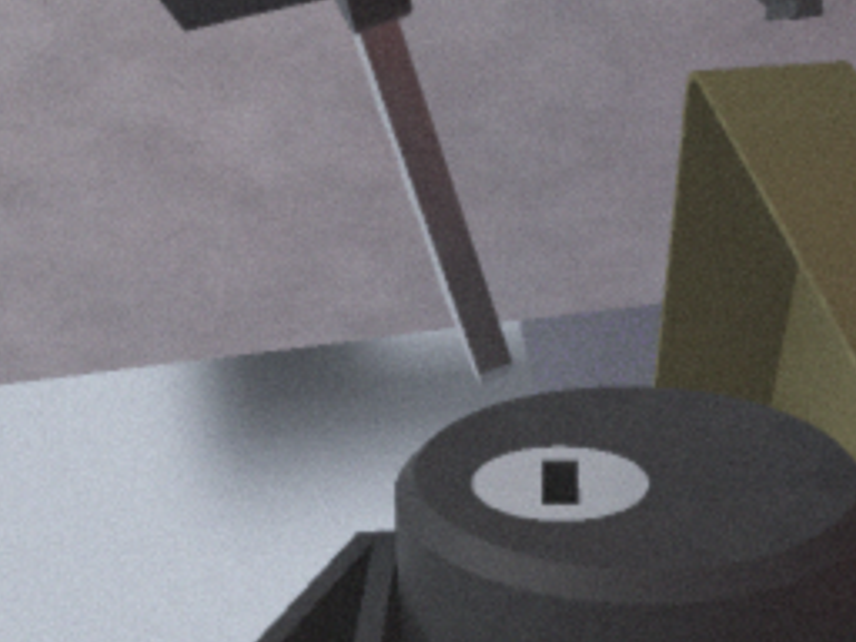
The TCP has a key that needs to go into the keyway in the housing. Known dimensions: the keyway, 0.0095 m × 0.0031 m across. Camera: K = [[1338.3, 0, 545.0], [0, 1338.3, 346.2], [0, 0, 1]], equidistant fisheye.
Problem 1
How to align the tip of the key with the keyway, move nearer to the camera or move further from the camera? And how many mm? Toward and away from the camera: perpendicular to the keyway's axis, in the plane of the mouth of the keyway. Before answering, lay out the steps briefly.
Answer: Leading end at (491, 369), keyway at (560, 482)
Gap along the axis ≈ 12.8 mm
Pushed straight in, it lands at (493, 520)
Its miss has a component of 37.8 px nearer to the camera
Scale that way ≈ 5.21 px/mm
Offset = 37.8 / 5.21 = 7.3 mm
Answer: 7.3 mm further
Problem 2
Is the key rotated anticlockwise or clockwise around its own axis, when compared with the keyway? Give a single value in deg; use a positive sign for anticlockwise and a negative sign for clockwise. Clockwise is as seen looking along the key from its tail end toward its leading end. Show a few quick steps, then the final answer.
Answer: Across its leading end, its midline runs from (475, 375) to (507, 363)
Matched to the keyway, that would run from (475, 373) to (508, 365)
So it's rolled about 15° anticlockwise
Answer: 15
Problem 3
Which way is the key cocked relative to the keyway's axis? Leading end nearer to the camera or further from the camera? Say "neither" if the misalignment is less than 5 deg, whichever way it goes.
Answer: Further
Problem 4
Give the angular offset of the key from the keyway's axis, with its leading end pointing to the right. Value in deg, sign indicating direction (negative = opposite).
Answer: 15
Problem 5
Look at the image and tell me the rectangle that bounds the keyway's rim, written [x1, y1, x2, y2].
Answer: [542, 459, 580, 506]
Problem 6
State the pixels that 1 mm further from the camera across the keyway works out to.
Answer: 4.9
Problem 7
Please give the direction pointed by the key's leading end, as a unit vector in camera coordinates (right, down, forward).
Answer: [0.25, 0.79, 0.56]
